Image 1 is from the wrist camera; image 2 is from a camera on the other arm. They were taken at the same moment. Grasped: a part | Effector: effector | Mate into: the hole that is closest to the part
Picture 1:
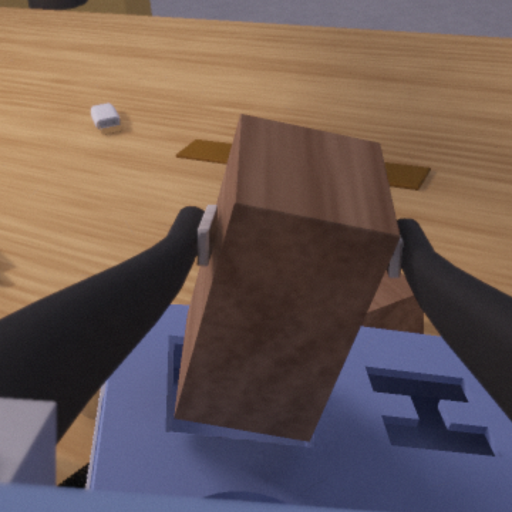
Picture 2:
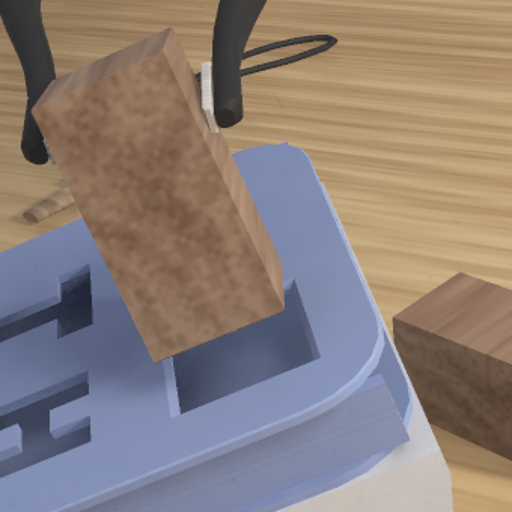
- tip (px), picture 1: (244, 374)
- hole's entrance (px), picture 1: (237, 387)
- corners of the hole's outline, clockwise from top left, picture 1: (174, 339), (290, 353), (308, 441), (173, 427)
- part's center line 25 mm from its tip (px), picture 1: (273, 288)
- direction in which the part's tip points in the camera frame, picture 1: [-0.22, 0.82, 0.53]
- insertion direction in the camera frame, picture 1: [-0.20, 0.92, 0.35]
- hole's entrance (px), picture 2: (235, 345)
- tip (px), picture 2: (220, 311)
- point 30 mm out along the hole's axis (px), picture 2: (173, 219)
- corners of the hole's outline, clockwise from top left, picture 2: (165, 334), (288, 284), (312, 356), (177, 411)
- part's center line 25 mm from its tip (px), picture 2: (166, 198)
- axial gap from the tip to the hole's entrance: 6 mm
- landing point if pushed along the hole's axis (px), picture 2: (232, 336)
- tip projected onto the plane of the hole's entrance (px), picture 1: (238, 398)

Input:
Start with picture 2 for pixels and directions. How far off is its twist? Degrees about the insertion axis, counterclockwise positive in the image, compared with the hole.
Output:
-4

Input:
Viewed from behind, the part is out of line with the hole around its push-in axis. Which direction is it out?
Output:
Clockwise

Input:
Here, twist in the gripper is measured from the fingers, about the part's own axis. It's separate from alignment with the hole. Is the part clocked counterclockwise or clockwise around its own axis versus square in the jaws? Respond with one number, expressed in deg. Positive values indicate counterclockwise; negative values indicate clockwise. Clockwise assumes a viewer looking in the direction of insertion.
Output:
2

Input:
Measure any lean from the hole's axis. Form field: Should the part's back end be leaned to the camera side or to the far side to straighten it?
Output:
The back end should be leaned 12° to the camera side.

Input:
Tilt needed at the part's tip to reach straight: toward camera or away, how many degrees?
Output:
Away, 12°

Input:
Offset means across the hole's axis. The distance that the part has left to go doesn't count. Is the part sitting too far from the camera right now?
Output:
Yes

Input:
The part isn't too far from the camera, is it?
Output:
Yes, it is.
